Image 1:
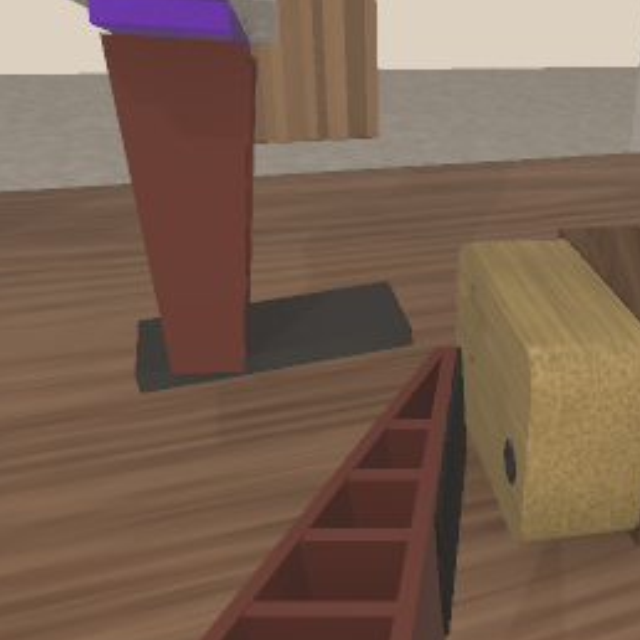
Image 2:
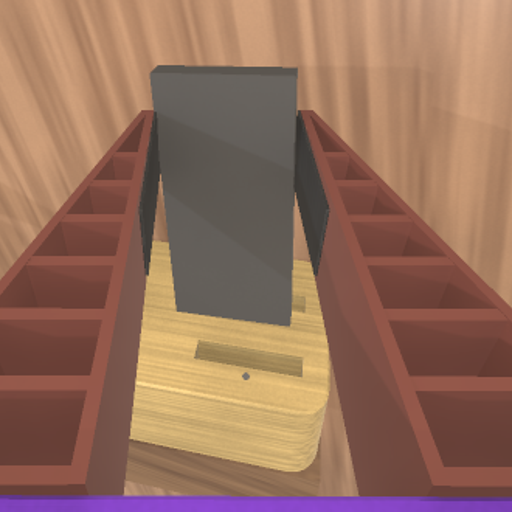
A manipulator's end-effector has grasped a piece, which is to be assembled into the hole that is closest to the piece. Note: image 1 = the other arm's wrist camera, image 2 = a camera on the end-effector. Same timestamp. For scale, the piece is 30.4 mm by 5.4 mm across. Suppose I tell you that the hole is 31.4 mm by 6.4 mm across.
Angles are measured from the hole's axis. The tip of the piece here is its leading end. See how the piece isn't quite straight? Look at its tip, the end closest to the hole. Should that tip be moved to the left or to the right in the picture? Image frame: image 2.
Left
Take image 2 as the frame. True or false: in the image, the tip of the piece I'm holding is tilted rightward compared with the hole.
True
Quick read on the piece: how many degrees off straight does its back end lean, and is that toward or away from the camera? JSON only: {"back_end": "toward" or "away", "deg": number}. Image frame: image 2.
{"back_end": "away", "deg": 6}
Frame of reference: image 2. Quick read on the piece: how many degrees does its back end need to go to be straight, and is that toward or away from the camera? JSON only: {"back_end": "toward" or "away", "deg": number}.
{"back_end": "toward", "deg": 6}
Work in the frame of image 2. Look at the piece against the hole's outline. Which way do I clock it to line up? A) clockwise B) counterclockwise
B
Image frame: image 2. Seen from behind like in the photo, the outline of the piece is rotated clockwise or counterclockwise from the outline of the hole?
clockwise
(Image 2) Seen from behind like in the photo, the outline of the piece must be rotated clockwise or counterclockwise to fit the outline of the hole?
counterclockwise
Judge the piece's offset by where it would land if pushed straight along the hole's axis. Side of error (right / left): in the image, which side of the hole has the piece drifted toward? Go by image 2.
Left
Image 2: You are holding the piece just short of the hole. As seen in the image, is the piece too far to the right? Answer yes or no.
No
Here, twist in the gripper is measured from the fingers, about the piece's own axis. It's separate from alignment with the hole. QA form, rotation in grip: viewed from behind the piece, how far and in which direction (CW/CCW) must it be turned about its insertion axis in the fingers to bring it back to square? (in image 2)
13° CCW
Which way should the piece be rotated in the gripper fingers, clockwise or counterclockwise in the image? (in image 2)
Counterclockwise
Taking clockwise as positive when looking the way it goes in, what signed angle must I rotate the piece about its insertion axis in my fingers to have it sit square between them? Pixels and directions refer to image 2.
-13°
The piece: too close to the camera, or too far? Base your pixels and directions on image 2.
Too close
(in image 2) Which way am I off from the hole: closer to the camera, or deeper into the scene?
Closer to the camera.
